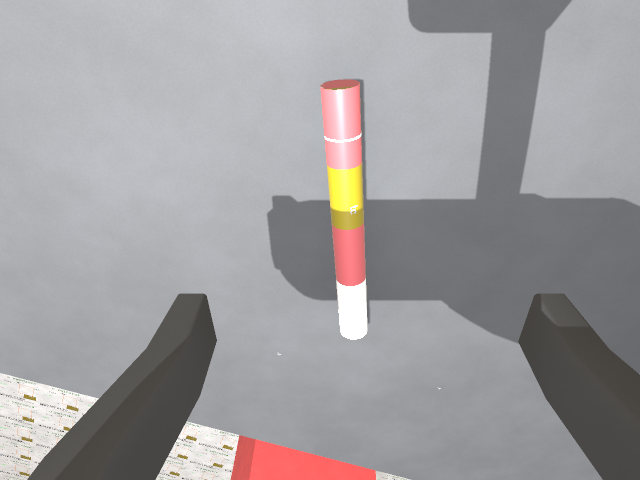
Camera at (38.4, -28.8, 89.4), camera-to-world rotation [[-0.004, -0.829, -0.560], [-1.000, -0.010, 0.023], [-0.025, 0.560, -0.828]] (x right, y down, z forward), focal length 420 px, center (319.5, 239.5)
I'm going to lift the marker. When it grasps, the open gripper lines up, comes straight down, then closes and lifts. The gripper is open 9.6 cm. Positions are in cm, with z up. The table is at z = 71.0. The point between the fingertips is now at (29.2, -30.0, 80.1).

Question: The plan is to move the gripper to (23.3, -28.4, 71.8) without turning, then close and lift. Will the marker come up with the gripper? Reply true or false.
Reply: true

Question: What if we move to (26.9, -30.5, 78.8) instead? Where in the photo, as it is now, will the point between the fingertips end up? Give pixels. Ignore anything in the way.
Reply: (374, 338)

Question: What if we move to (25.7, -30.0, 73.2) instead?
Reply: (353, 270)

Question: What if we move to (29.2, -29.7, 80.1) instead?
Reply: (359, 319)

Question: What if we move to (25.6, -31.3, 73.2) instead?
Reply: (379, 271)
